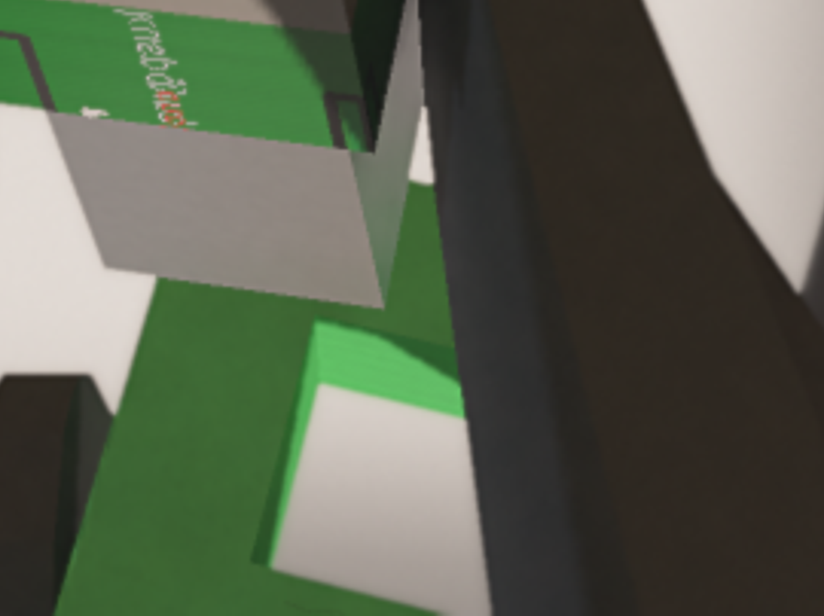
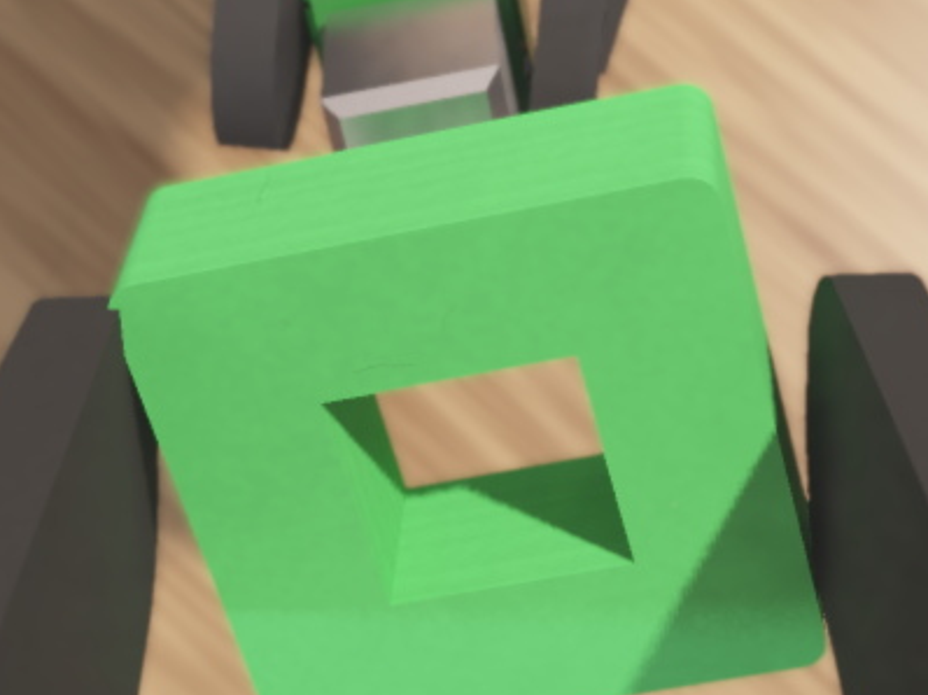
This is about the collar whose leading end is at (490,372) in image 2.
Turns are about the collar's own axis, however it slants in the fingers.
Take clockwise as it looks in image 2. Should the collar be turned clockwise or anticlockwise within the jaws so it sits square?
clockwise

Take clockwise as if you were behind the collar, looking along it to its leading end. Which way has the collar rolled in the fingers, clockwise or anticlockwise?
anticlockwise

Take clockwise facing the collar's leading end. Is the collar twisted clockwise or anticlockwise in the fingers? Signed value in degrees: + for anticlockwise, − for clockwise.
-13.2

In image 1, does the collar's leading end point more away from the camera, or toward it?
toward
